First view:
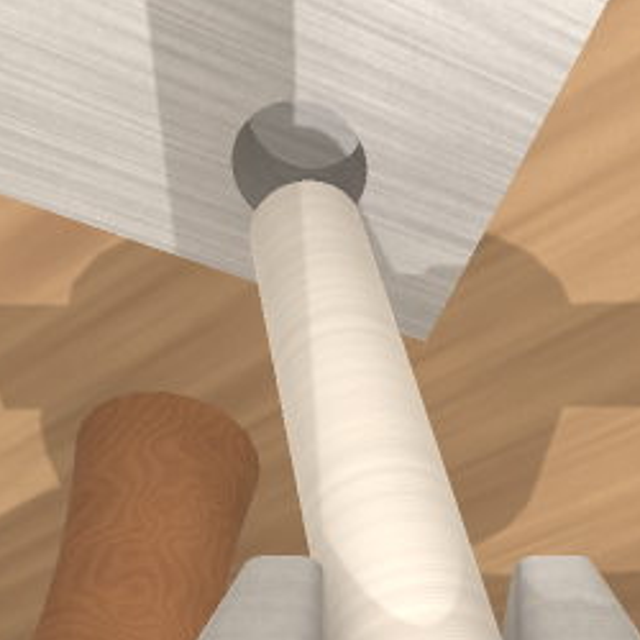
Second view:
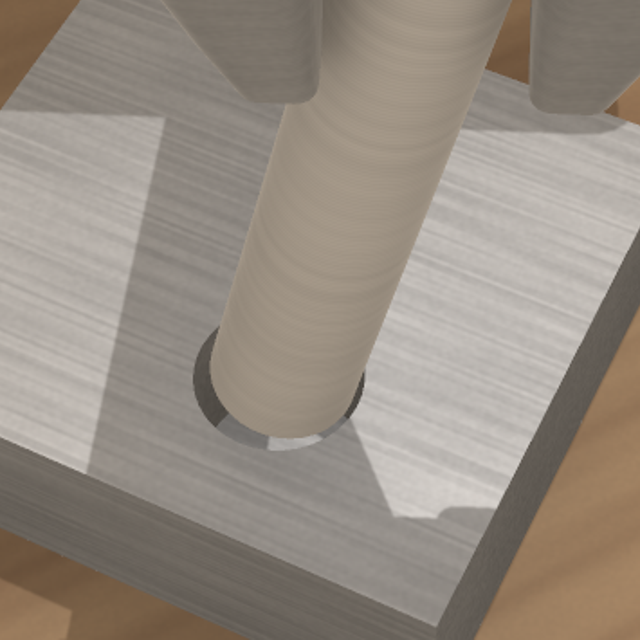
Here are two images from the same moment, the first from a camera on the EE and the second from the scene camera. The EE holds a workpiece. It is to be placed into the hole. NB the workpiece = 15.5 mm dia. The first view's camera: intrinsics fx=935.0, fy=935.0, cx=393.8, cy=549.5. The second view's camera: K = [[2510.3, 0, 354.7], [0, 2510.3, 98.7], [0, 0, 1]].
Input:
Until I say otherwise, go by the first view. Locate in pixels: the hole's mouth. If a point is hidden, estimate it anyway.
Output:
(299, 169)

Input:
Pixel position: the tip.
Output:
(306, 234)

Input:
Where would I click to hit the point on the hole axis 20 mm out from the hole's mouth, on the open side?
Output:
(288, 247)

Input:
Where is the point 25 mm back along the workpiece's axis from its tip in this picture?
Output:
(336, 349)

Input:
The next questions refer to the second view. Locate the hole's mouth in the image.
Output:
(279, 375)

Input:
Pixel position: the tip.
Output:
(283, 372)

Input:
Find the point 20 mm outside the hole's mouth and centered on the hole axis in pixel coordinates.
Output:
(272, 270)

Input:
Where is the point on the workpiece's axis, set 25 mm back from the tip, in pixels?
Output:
(327, 245)

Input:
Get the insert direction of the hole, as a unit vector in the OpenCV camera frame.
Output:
[0.01, 0.62, 0.78]

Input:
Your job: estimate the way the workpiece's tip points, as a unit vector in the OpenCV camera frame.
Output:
[-0.19, 0.58, 0.79]

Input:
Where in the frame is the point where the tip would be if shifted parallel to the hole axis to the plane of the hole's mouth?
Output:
(285, 415)

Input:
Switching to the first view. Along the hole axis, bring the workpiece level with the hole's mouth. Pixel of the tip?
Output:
(310, 202)

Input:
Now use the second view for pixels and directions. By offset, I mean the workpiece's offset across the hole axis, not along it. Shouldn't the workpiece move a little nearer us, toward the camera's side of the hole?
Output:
No

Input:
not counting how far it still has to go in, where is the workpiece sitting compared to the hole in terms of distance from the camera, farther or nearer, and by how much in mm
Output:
nearer, 5.0 mm

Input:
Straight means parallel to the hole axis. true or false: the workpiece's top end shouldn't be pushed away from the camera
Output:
false

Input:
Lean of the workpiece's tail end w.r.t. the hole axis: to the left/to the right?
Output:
Right

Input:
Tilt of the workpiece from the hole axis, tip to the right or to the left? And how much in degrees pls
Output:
11° left
